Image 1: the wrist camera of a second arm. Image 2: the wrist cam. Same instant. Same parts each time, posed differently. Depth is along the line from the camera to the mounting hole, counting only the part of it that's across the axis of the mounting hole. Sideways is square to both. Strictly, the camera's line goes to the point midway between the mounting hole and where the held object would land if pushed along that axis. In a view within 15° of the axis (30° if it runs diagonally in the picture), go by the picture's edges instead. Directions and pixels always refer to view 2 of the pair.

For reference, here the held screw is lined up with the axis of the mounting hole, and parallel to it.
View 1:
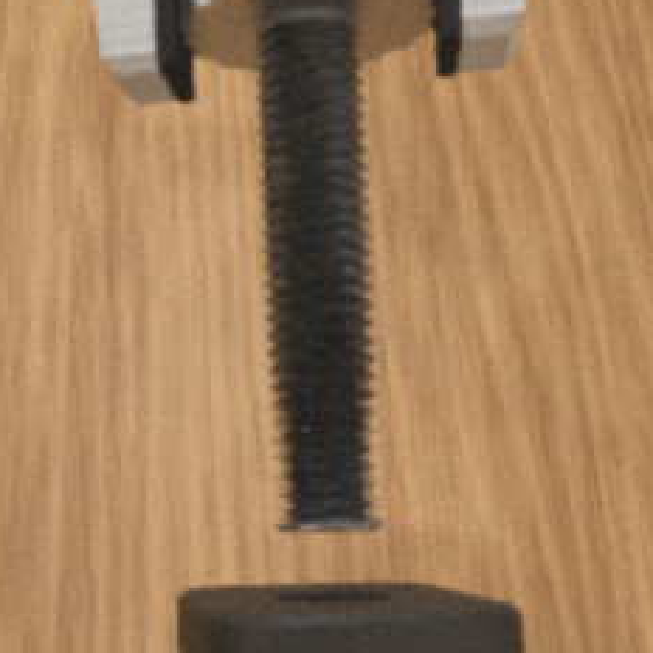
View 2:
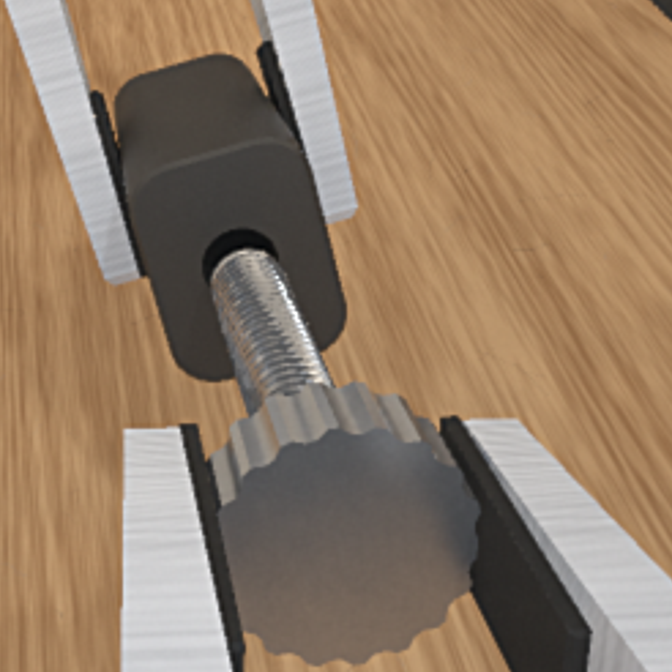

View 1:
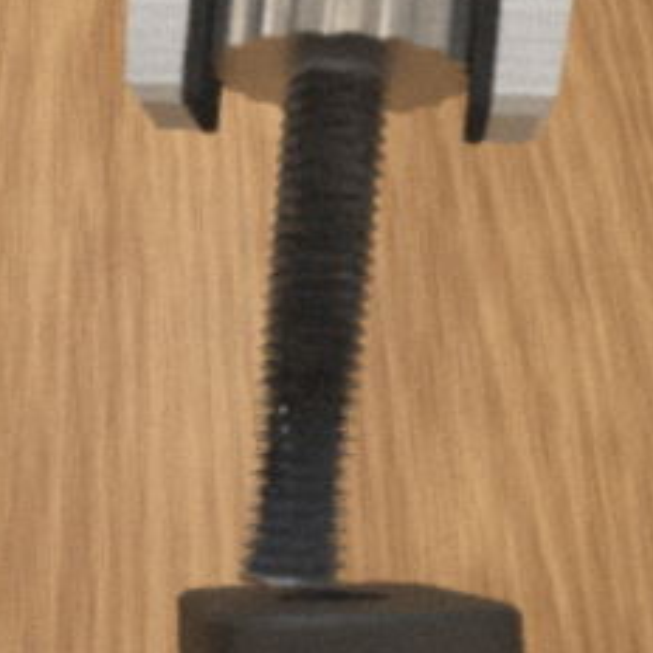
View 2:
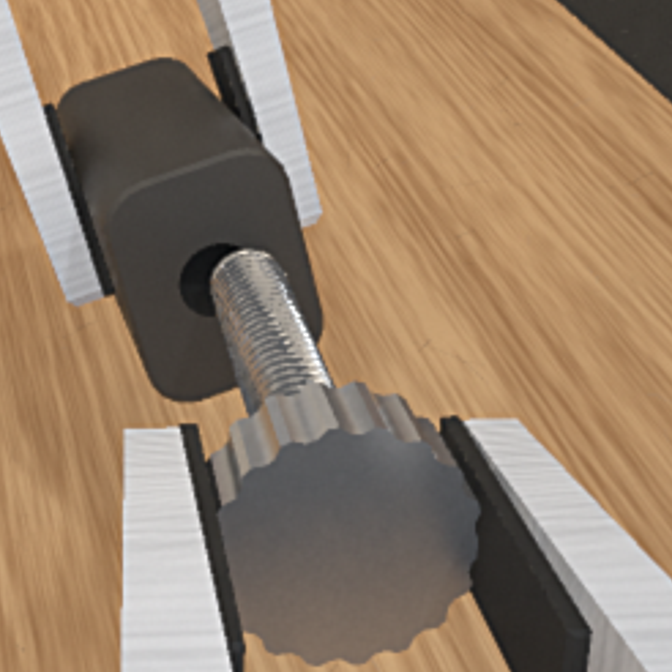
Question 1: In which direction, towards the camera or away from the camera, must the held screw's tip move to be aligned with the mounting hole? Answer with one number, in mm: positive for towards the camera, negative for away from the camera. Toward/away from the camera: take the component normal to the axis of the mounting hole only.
2.4
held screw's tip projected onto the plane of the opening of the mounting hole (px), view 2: [244, 279]
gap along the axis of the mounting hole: 1.3 mm

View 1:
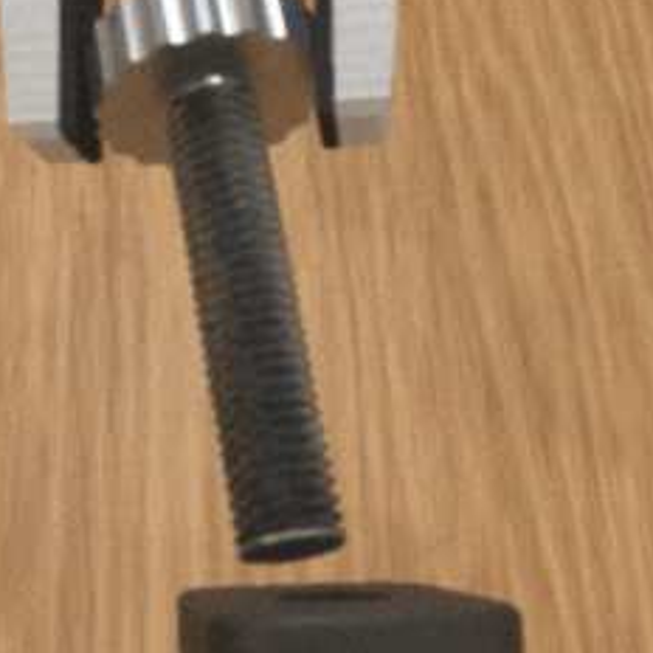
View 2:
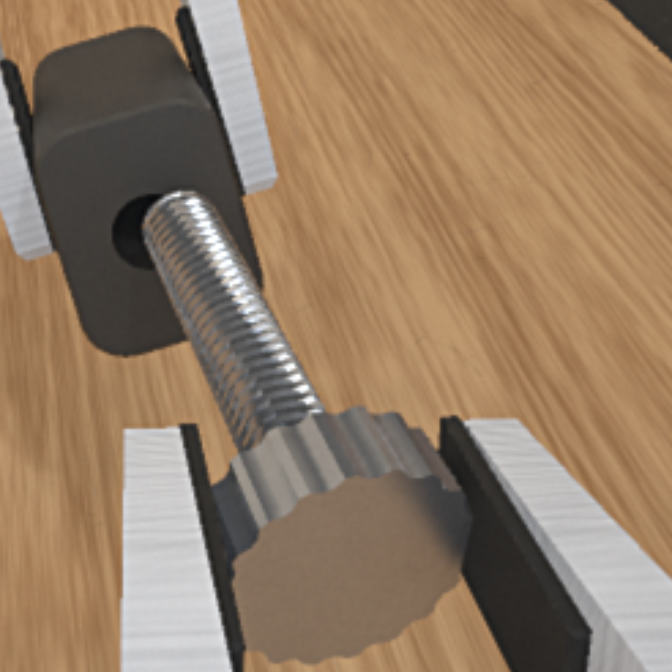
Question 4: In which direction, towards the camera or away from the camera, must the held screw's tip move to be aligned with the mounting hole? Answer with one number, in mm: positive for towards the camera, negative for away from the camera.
-2.3
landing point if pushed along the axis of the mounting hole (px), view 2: [174, 210]
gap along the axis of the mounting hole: 4.9 mm

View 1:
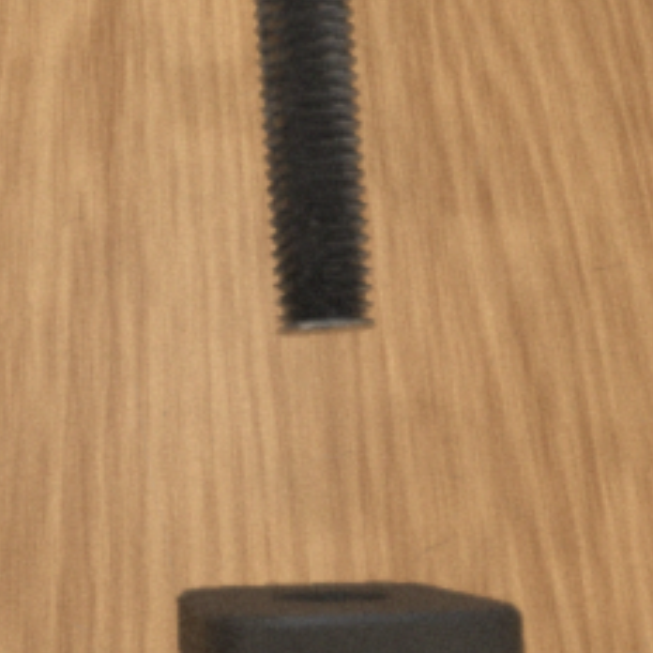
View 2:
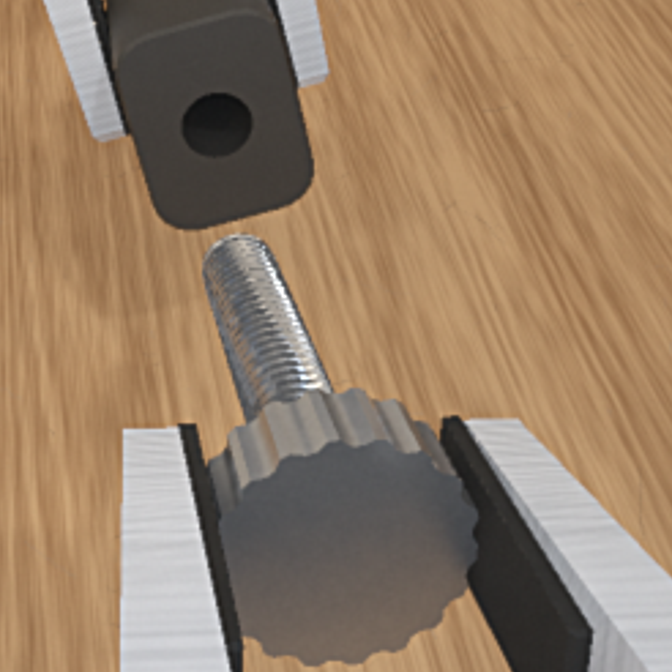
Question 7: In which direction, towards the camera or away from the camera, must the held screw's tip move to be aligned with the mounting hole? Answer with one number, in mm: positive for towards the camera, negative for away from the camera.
10.0
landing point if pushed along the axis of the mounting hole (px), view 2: [214, 178]
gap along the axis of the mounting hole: 29.7 mm

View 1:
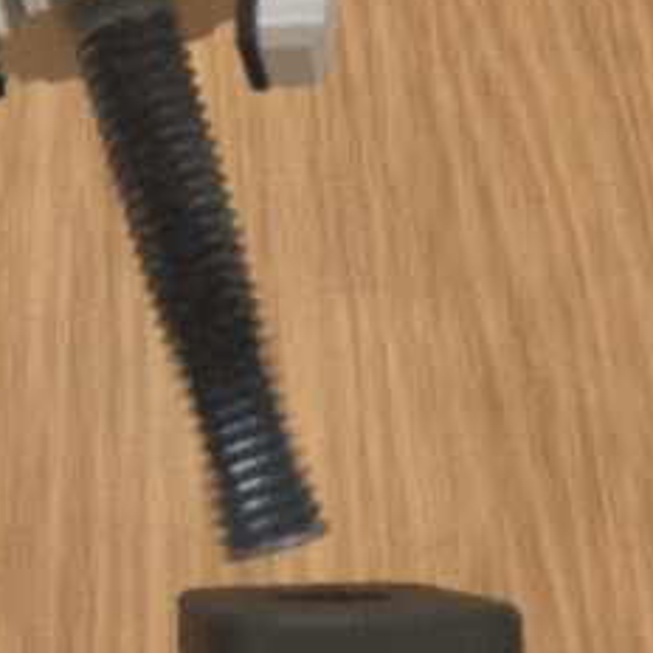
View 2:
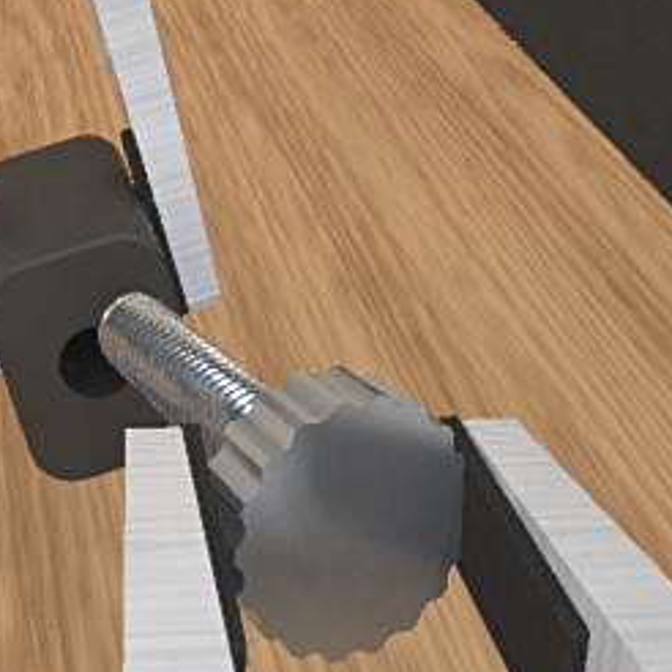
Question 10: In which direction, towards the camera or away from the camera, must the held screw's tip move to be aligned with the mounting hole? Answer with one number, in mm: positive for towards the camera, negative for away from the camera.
-6.9
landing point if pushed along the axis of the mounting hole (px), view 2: [127, 313]
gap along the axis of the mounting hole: 5.7 mm
